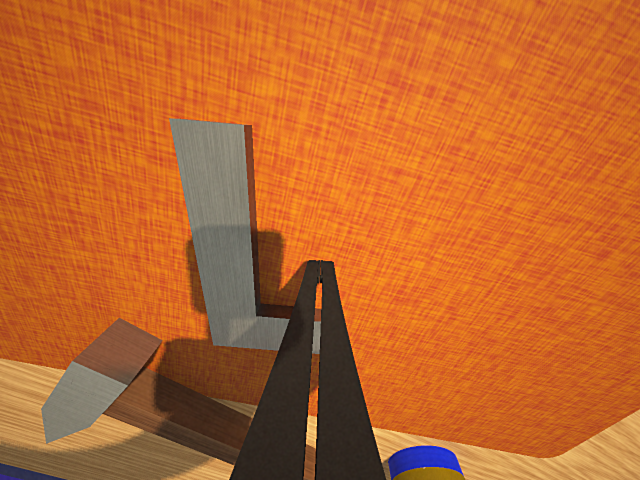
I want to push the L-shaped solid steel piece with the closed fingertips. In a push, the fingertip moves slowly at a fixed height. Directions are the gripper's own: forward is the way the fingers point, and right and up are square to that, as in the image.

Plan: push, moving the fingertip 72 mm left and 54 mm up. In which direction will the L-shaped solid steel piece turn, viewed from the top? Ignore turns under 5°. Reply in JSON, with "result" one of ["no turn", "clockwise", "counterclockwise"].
{"result": "counterclockwise"}
